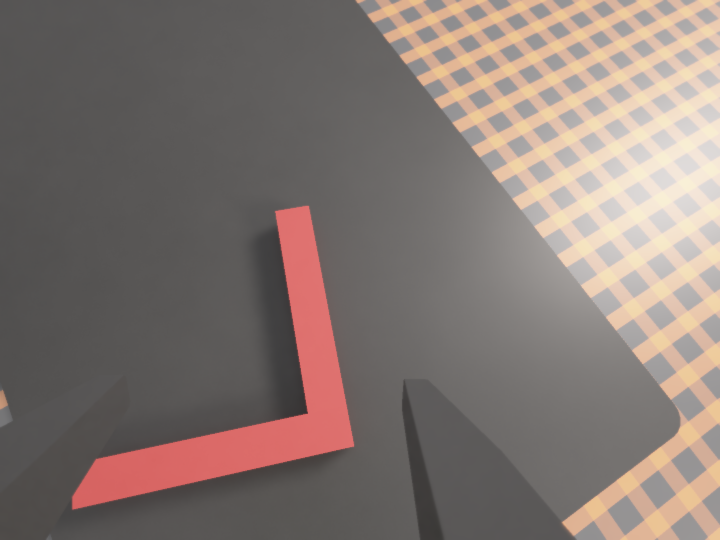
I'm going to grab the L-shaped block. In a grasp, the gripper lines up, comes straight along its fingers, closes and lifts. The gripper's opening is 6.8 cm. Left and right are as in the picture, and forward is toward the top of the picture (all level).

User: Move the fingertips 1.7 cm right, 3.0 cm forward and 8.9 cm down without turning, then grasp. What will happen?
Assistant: It's held firmly, and lifts cleanly.
